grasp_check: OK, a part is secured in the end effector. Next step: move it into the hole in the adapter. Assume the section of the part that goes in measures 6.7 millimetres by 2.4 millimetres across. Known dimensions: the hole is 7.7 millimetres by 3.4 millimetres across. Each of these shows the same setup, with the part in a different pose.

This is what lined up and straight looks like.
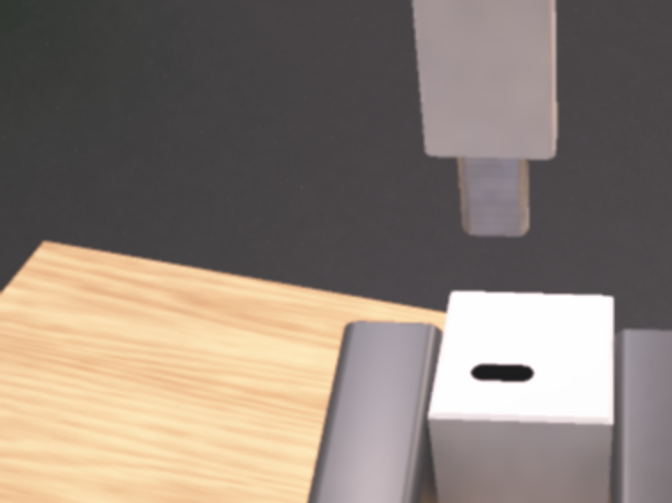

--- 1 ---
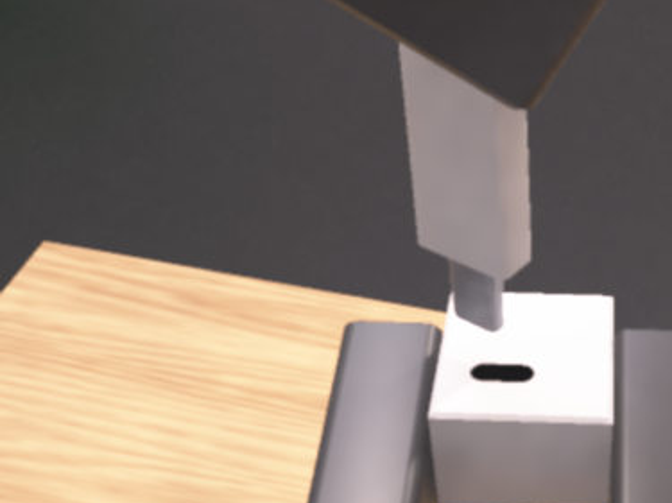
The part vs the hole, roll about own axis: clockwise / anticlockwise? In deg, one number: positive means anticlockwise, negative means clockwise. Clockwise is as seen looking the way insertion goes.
-32
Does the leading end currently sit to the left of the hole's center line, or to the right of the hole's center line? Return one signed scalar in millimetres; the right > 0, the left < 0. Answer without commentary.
-2.4
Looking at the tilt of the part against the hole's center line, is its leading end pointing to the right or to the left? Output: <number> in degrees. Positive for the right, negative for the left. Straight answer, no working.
0
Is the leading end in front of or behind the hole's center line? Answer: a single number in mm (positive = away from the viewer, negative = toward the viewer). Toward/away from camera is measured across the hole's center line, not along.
4.5
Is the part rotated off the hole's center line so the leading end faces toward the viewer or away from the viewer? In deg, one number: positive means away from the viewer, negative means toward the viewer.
0
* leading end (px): (478, 319)
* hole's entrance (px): (502, 372)
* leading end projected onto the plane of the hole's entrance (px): (480, 348)

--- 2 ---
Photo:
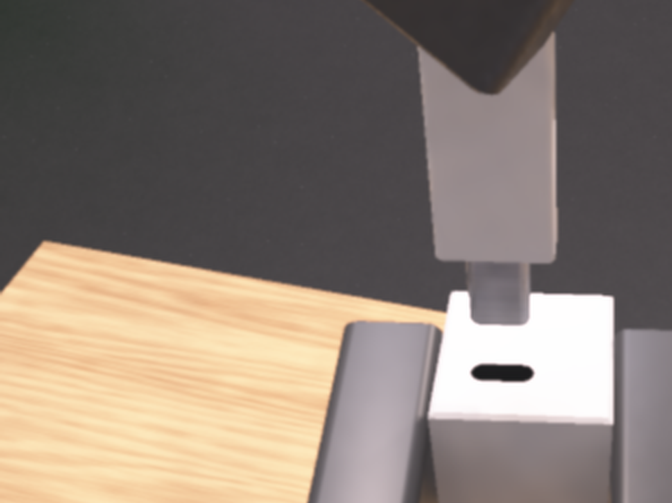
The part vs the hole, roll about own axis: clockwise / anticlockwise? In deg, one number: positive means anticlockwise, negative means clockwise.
0
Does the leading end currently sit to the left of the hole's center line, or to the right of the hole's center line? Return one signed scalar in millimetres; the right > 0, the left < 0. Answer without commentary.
0.0
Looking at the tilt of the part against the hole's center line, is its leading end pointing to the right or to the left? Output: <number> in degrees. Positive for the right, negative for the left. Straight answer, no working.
0
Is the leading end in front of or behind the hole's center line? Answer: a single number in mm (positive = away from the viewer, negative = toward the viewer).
-0.3
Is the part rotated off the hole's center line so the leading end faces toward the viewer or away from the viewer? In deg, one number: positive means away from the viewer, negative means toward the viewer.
0
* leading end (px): (500, 319)
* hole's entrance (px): (502, 372)
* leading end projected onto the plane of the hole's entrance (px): (502, 374)

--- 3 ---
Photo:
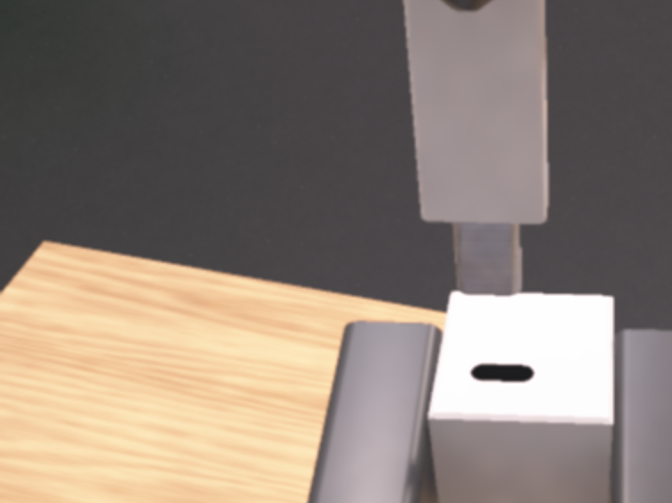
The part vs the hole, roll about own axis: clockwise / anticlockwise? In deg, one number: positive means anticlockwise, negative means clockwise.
0
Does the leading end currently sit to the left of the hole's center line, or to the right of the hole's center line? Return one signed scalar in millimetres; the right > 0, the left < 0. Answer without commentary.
-1.0
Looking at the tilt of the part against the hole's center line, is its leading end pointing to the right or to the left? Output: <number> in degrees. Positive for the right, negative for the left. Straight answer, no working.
0
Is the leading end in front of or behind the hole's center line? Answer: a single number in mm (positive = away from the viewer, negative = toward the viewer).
-1.7
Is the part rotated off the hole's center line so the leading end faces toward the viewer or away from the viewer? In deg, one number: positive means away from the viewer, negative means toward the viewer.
-3
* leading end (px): (489, 290)
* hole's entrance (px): (502, 372)
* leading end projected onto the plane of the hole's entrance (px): (494, 383)
